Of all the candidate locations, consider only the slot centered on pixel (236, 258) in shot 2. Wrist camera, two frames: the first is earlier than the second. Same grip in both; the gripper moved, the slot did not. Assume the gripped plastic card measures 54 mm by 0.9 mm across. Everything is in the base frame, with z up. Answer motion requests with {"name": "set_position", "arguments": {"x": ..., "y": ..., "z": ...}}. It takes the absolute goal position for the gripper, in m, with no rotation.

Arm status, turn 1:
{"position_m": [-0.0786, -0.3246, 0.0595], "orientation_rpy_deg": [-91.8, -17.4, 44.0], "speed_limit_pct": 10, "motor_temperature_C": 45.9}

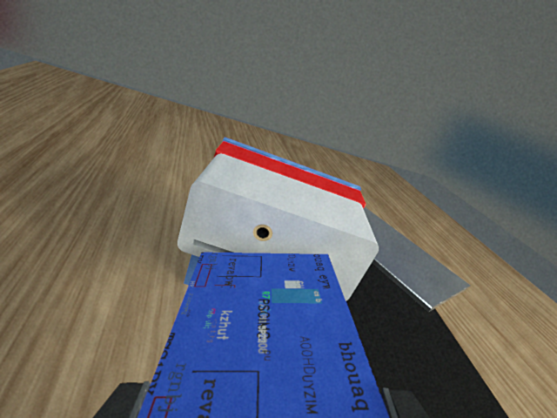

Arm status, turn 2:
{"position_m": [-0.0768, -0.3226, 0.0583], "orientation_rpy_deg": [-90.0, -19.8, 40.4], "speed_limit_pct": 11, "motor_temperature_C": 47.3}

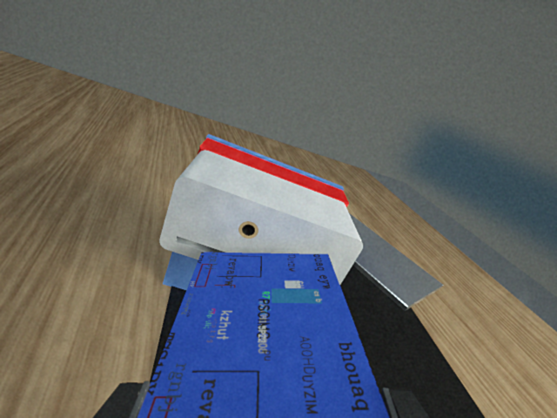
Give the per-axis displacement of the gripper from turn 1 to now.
[0.0018, 0.0020, -0.0012]
